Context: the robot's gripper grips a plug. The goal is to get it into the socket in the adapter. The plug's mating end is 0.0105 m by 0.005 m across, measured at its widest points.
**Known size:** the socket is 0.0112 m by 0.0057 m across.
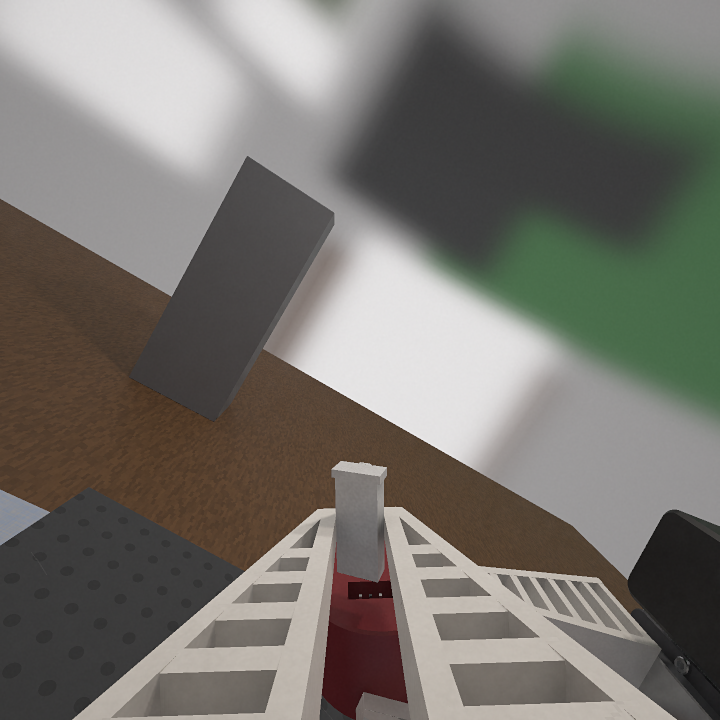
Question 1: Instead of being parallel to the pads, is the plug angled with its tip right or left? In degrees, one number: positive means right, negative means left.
-0.5
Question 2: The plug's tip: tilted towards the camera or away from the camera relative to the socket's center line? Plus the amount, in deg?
towards, 2.3°
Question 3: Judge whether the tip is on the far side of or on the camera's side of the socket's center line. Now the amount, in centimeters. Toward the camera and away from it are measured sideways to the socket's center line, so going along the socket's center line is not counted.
camera's side, 0.1 cm
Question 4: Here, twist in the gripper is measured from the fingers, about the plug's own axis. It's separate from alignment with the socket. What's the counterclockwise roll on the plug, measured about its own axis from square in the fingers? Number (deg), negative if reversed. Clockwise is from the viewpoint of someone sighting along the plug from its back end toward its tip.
-22.2
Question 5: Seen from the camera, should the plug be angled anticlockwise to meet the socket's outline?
Yes
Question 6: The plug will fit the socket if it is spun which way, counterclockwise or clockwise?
counterclockwise
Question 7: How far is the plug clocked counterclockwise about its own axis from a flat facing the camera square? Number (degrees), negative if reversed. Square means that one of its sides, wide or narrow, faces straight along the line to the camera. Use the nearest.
-21.9
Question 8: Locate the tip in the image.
(360, 571)
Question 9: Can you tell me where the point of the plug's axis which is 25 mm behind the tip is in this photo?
(359, 473)
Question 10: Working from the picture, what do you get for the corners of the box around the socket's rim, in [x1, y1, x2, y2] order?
[347, 580, 393, 599]
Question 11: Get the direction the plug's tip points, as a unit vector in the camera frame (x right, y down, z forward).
[0.01, 0.99, 0.11]
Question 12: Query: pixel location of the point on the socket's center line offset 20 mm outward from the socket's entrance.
(368, 515)
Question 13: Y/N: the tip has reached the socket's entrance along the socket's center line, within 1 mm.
no
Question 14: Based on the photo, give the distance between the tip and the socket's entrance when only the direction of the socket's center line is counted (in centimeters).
0.6 cm
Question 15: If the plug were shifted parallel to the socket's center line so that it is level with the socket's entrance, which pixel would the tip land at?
(361, 593)
